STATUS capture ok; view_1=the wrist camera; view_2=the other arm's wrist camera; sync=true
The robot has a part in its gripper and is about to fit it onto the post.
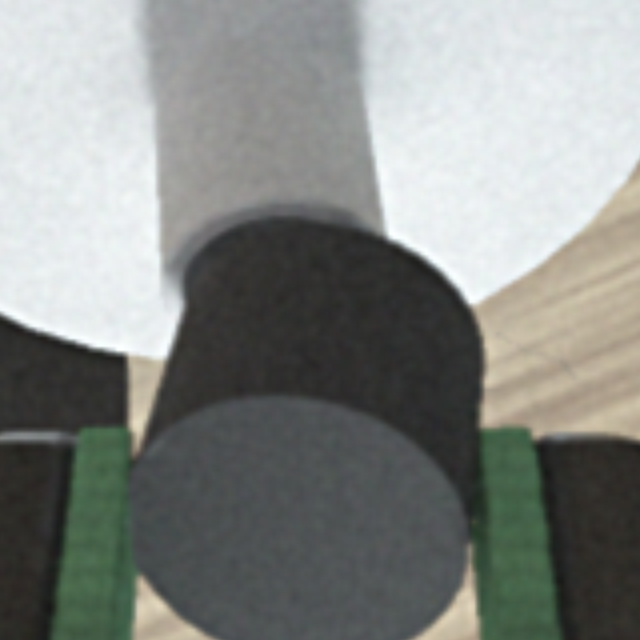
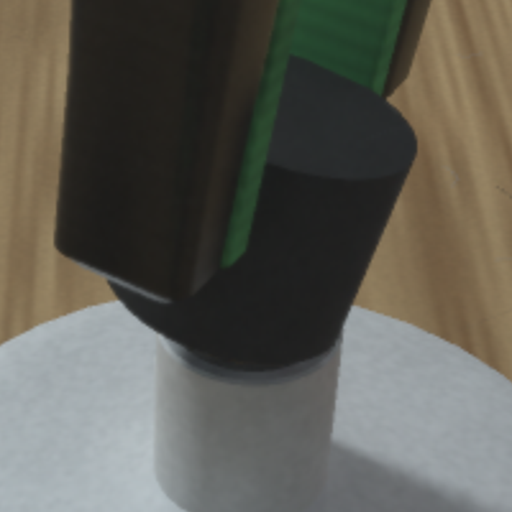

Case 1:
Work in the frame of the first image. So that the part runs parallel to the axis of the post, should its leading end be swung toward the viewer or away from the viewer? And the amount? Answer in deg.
12 deg toward
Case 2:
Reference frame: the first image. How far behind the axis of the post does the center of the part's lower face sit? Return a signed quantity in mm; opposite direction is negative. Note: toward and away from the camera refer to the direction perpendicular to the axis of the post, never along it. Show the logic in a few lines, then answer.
The first image: leading end at (331, 349), post at (277, 284)
The second image: leading end at (220, 293), post at (249, 322)
Let g be the gap along the axis, d the offset away from the first image's camera, and s the offset to the right in the first image
s ≈ 2.2 mm
In the first image it looks 3.3 mm out along the axis: 0.73 g + 0.68 d - 0.01 s = 3.3
In the second image it looks -1.8 mm across the axis (right is positive): -0.94 d - 0.34 s = -1.8
Solving: g = 3.5 mm, d = 1.1 mm
=> 1.1
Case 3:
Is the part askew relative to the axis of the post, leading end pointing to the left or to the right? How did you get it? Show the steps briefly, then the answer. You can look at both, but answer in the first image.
Leading end at (331, 349)
10 mm back along its center line: (303, 493)
If it were straight, that would be at (353, 524)
The difference has a component of 46.7 px to the left
At about 23.14 px/mm, that's 46.7 / 23.14 = 2.0 mm
Its rear end leans asin(2.0 / 10) = 12° that way, so its leading end points to the right
=> Right
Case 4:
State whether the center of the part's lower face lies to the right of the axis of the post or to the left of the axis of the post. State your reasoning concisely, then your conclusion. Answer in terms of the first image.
Leading end at (331, 349), post at (277, 284)
Gap along the axis ≈ 3.5 mm
Pushed straight on, it lands at (324, 295)
Its miss has a component of 45.6 px to the right
Scale that way ≈ 20.57 px/mm
Offset = 45.6 / 20.57 = 2.2 mm
=> Right
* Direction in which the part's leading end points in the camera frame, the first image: [0.13, -0.45, 0.88]
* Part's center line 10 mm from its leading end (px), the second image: (274, 148)
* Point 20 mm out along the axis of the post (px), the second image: (269, 34)
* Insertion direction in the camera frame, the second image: [0.05, 0.74, 0.67]
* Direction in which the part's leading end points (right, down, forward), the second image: [-0.22, 0.78, 0.59]
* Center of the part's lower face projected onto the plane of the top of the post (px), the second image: (218, 338)
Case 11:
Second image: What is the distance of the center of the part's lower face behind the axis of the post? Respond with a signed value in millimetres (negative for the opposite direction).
-1.7
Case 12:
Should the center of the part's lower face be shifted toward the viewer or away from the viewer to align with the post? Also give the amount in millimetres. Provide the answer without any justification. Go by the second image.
1.7 mm away
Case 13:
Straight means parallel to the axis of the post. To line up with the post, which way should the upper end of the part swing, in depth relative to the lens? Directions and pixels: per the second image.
Toward the lens
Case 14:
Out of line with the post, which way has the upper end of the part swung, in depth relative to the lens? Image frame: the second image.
Away from the lens
